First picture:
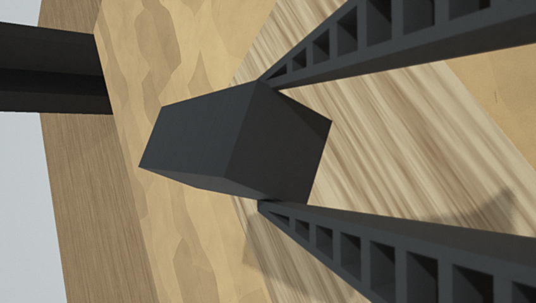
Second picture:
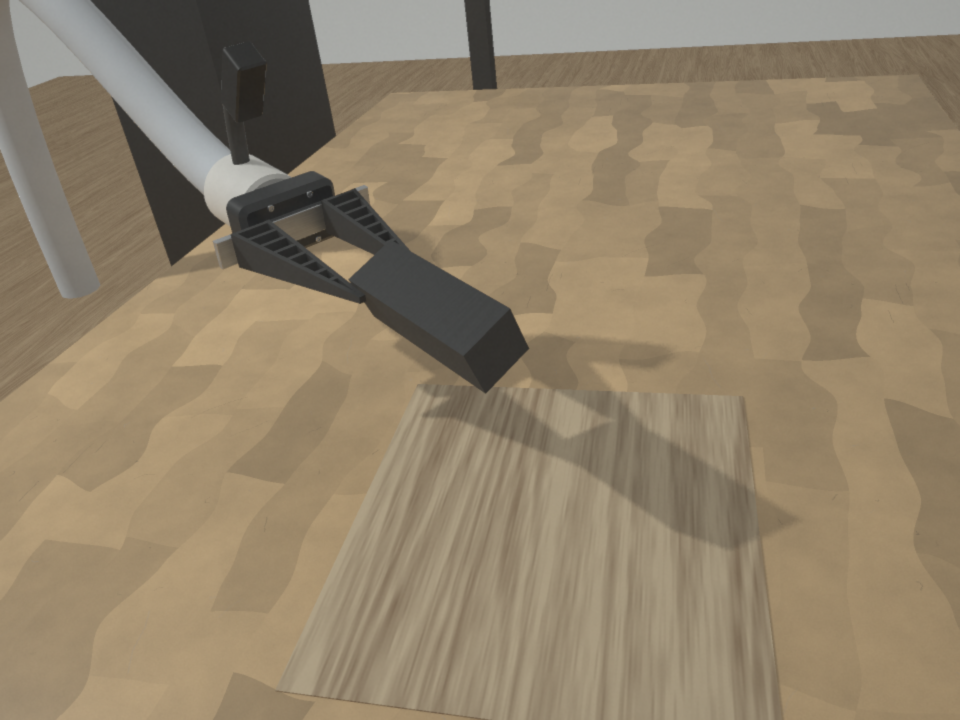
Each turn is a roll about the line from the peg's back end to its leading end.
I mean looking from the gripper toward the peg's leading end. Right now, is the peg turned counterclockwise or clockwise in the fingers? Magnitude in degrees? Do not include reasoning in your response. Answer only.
Clockwise, 22.6°

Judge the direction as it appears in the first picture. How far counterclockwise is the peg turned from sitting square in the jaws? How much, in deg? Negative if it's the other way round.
-22.6

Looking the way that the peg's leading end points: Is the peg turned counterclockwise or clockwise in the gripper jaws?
Clockwise

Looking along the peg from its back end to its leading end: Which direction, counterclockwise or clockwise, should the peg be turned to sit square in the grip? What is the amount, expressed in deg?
Counterclockwise, 22.6°
